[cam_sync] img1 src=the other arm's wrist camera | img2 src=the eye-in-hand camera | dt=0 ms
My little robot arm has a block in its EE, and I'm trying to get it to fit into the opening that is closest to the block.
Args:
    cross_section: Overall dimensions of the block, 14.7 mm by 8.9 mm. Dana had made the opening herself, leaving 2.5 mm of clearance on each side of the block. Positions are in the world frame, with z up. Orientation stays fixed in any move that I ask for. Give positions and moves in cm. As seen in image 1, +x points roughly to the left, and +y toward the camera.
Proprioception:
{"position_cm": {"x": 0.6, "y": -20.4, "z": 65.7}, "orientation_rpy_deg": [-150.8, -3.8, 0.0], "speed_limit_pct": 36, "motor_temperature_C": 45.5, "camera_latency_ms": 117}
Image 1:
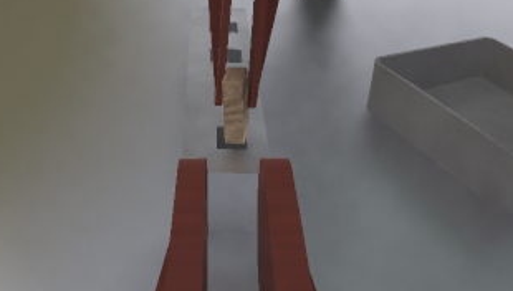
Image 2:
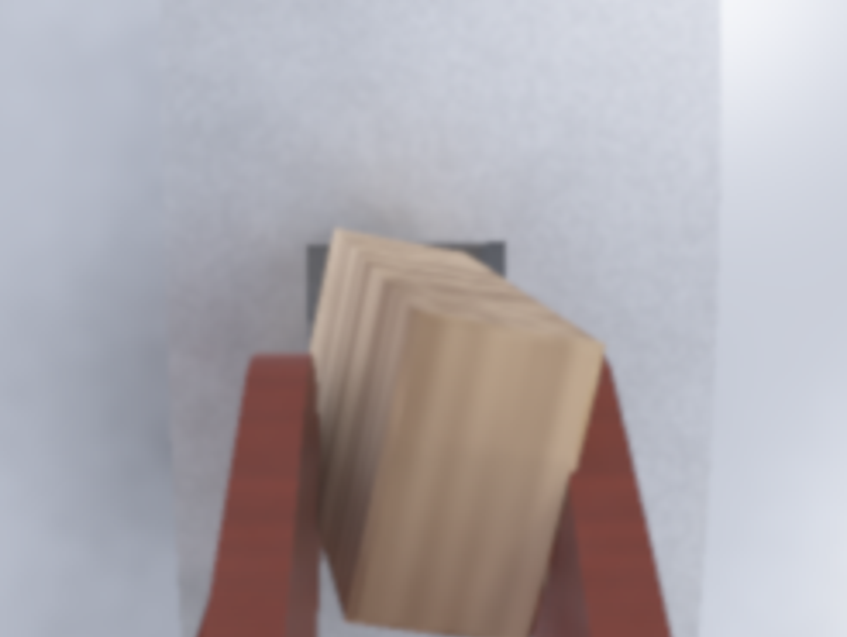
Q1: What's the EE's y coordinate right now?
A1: -20.4 cm
